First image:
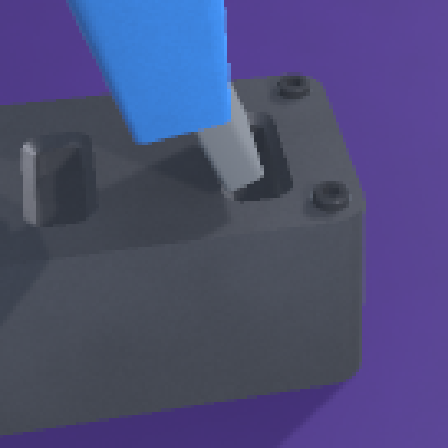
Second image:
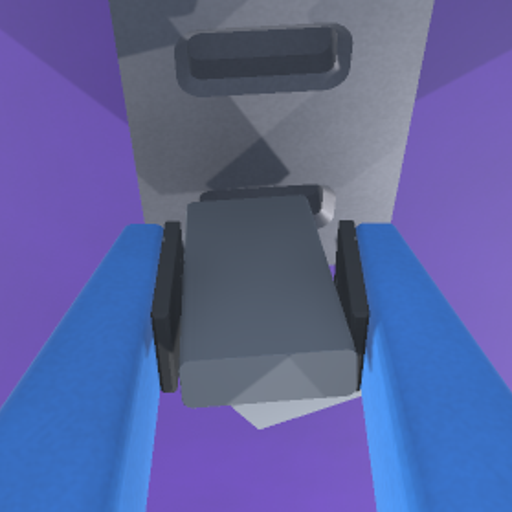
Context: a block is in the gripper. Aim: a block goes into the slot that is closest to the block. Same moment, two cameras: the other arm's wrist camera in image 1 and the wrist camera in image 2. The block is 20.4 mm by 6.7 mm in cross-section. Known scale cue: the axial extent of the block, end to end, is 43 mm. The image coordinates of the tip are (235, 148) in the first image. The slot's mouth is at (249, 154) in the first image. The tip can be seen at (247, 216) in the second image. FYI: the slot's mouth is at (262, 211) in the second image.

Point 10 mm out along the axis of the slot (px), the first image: (247, 104)
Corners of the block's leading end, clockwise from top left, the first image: (207, 122), (243, 105), (264, 177), (225, 194)
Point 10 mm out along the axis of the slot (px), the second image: (268, 255)
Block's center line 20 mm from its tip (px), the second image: (255, 276)
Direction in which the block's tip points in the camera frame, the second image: [-0.06, -0.42, 0.90]
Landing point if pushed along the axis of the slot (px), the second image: (246, 201)
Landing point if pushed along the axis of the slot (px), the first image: (235, 166)
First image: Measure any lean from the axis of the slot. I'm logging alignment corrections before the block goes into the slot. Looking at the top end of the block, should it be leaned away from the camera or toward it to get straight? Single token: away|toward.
away
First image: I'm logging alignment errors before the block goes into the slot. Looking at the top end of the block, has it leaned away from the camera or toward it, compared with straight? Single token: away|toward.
toward
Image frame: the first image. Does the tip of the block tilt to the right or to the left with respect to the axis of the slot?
Right
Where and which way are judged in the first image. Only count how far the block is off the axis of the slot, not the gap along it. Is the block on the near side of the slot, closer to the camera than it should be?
Yes
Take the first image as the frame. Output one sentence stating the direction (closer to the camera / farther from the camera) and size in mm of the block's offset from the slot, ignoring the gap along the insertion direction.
The block is 3 mm closer to the camera.
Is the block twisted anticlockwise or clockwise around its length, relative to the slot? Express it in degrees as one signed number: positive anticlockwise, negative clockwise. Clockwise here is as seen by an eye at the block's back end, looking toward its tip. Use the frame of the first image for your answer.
1
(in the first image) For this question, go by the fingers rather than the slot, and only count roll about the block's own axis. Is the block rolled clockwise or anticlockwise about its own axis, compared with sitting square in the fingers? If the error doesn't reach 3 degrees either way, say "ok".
ok
